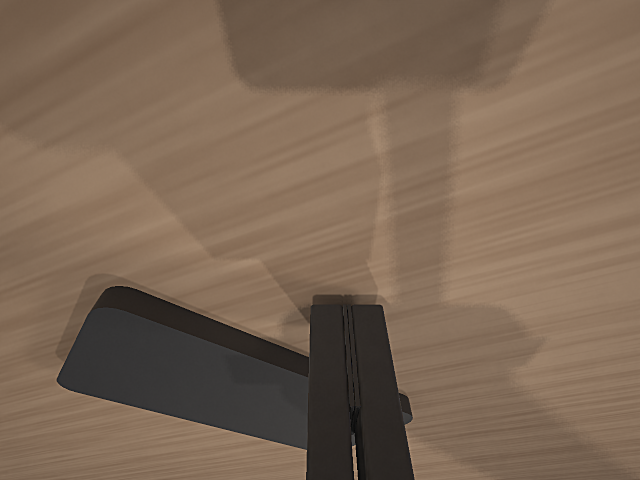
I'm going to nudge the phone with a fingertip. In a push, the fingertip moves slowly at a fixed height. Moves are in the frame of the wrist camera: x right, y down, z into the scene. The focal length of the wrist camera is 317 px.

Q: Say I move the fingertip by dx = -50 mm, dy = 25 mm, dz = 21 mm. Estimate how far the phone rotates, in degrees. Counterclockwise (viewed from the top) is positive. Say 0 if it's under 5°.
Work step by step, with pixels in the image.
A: The push goes from (345, 322) to (220, 369).
In the image, it goes mostly left.
The center of mass is at (252, 393).
The push's line passes above the center of mass.
Pushing left, above the center of mass, turns it counterclockwise.
Answer: 26

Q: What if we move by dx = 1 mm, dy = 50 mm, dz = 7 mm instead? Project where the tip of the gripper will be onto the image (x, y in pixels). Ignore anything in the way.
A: (346, 452)

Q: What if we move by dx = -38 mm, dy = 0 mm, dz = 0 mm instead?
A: (236, 322)
